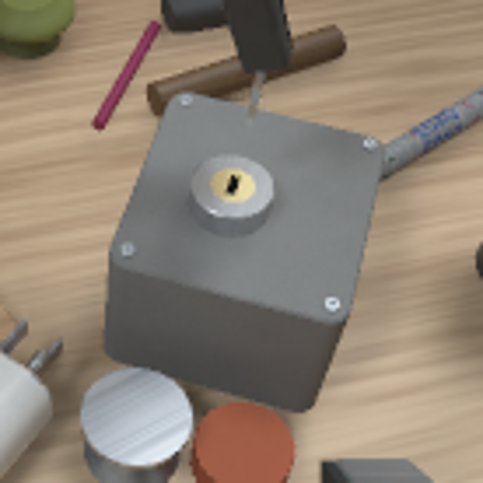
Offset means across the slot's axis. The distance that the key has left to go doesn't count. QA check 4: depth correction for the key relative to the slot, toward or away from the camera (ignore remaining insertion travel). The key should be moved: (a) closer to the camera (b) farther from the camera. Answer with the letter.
a
